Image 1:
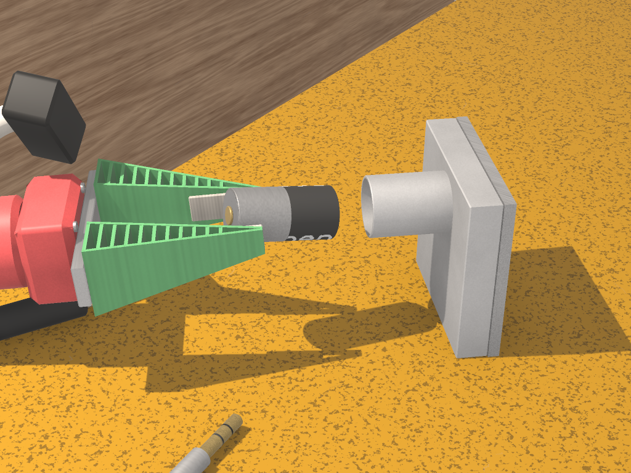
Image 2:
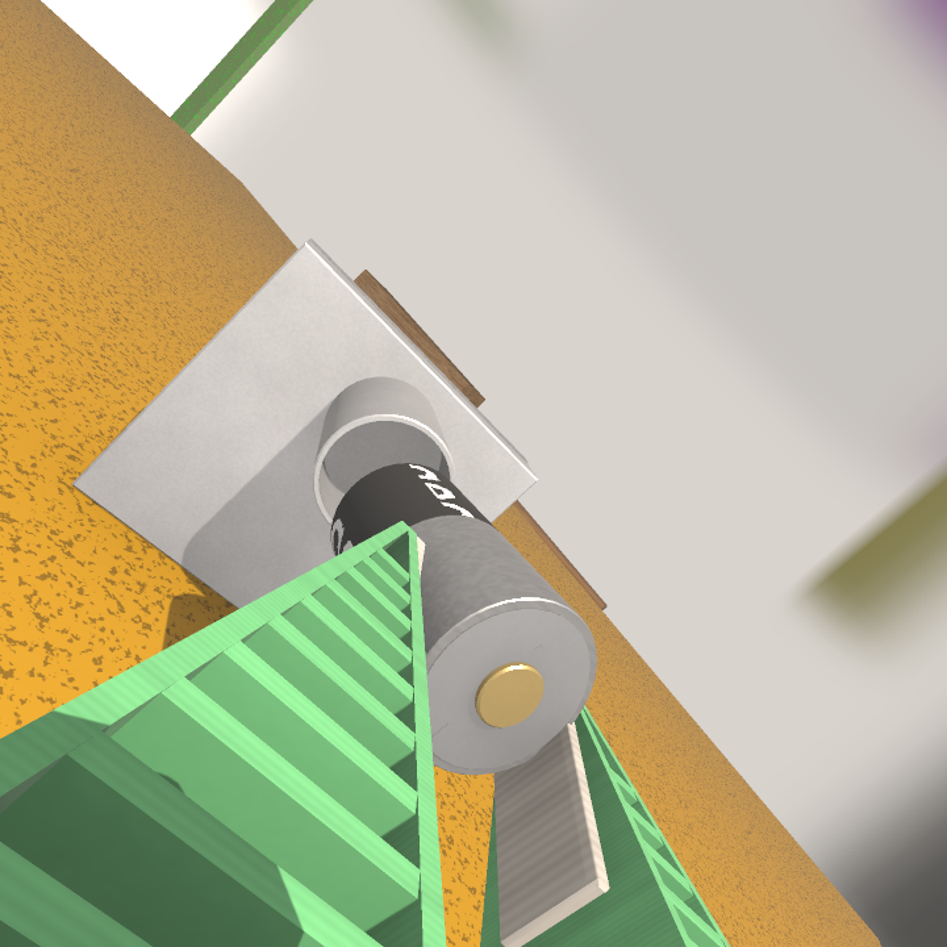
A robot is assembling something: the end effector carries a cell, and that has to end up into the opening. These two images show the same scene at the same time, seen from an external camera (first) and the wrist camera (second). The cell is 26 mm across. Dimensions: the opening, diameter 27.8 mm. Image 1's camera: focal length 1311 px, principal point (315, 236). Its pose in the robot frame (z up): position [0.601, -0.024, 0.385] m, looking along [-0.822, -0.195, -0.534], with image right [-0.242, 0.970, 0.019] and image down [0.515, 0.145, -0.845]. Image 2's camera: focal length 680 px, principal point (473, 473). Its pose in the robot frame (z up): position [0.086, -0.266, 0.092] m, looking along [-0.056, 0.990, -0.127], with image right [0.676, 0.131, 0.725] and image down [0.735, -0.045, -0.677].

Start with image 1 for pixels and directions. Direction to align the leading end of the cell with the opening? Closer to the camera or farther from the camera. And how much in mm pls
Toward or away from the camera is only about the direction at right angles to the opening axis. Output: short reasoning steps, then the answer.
Image 1: tip at (330, 212), opening at (367, 206)
Image 2: tip at (399, 527), opening at (385, 483)
Let g be the gap along the axis, d the offset away from image 1's camera, and s the offset downward in image 1
s ≈ 1.4 mm
In image 1 it looks 17.9 mm out along the axis: 0.98 g + 0.19 d = 17.9
In image 2 it looks 2.1 mm across the axis (right is positive): -0.96 d - 0.29 s = 2.1
Solving: g = 18.8 mm, d = -2.6 mm
Final answer: Farther, 2.6 mm

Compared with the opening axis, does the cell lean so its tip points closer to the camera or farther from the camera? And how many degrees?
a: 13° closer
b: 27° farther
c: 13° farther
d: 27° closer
c
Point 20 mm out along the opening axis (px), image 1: (326, 209)
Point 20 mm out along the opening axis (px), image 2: (388, 521)
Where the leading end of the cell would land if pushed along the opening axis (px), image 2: (395, 492)
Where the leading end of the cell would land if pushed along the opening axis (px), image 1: (368, 209)
